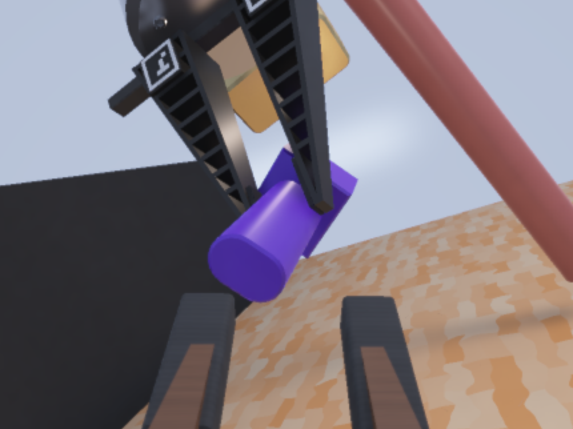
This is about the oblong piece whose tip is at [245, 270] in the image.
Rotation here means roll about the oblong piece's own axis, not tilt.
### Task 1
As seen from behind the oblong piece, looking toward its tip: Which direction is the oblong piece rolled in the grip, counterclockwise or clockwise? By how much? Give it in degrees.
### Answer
clockwise, 26.1°
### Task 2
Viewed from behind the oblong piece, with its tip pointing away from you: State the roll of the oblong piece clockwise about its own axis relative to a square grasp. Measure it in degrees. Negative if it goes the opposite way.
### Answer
26.1
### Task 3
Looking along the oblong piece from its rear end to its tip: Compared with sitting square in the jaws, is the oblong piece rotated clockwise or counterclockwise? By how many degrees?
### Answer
clockwise, 26.1°
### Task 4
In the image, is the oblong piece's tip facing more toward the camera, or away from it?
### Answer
toward
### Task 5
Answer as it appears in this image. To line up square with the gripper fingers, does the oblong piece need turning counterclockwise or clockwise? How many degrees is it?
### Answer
clockwise, 26.1°
